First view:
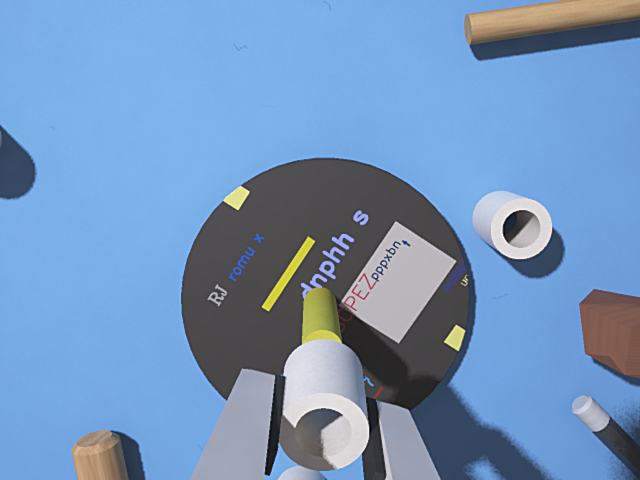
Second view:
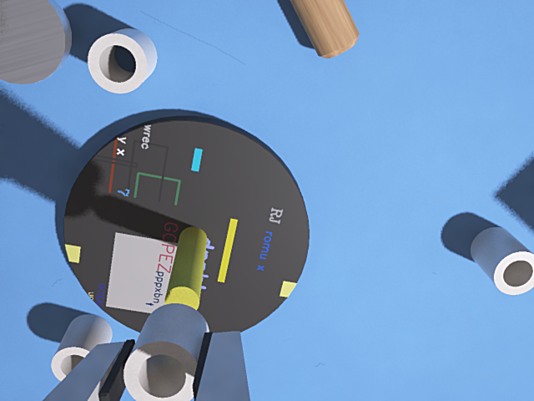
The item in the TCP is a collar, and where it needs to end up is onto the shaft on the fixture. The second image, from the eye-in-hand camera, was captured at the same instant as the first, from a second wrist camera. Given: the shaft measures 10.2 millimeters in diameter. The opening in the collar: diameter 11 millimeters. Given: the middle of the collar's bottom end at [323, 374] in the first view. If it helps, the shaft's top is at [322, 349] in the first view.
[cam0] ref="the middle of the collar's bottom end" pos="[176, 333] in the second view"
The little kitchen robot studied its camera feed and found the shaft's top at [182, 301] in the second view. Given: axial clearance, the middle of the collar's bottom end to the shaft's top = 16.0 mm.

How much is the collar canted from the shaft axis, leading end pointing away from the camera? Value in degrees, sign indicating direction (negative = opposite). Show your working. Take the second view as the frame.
If it were straight, the collar would be seen about 35° from end-on
It's seen about 27° from end-on
Its tail end leans 35 - 27 = 8° towards the camera, so its leading end points away from the camera
So: 8

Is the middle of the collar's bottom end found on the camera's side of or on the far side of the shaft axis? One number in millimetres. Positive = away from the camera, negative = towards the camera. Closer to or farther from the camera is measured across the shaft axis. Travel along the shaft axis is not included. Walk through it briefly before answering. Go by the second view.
The second view: leading end at [176, 333], shaft at [182, 301]
The first view: leading end at [323, 374], shaft at [322, 349]
Let g be the gap along the axis, d the offset away from the second view's camera, and s the offset to the right in the second view
s ≈ 0.1 mm
In the second view it looks 8.4 mm out along the axis: 0.53 g + 0.85 d = 8.4
In the first view it looks 5.3 mm out along the axis: 0.33 g - 0.76 d - 0.55 s = 5.3
Solving: g = 16.0 mm, d = -0.1 mm
So: -0.1

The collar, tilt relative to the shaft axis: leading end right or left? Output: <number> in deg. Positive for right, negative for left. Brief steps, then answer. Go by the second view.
Leading end at [176, 333]
20 mm back along its center line: [163, 372]
If it were straight, that would be at [167, 383]
The difference has a component of 6.0 px left
At about 4.29 px/mm, that's 6.0 / 4.29 = 1.4 mm
Its tail end leans asin(1.4 / 20) = 4° that way, so its leading end points right
So: 4

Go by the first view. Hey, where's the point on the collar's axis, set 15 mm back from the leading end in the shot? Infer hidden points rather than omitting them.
[323, 412]

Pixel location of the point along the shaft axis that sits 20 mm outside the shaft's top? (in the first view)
[323, 380]

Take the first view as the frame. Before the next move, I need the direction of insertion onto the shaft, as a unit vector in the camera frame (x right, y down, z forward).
[-0.02, -0.17, 0.98]

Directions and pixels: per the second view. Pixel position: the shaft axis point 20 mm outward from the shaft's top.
[174, 342]

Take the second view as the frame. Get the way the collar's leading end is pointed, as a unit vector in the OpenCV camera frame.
[-0.01, -0.22, 0.98]

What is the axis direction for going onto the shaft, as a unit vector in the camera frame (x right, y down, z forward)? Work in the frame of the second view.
[-0.05, -0.36, 0.93]

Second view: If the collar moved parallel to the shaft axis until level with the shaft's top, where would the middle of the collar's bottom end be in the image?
[182, 301]

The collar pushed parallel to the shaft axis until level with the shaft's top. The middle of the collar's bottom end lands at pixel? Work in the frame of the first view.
[322, 349]
